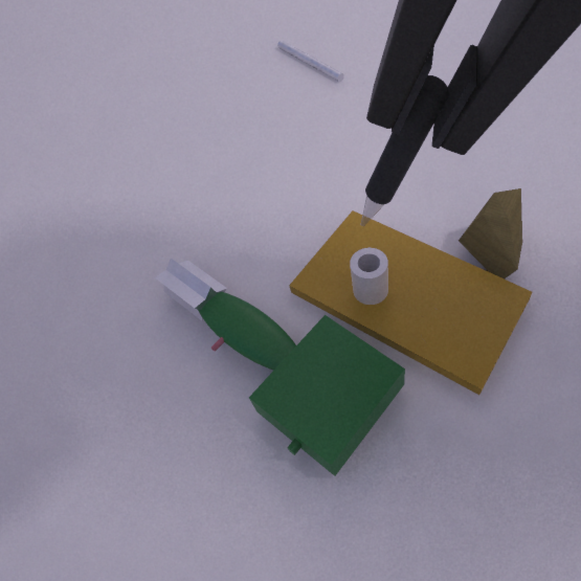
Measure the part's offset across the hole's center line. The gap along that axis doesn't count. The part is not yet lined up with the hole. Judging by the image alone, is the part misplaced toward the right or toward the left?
Toward the left
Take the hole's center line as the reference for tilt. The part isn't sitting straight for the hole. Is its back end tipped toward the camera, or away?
Toward
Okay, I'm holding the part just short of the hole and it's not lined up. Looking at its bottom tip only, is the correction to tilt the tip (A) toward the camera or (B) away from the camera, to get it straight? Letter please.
A
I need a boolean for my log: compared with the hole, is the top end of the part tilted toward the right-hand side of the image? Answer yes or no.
yes
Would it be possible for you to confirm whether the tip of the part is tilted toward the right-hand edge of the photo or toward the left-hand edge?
It is tilted toward the left-hand edge.
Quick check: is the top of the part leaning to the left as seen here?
No.
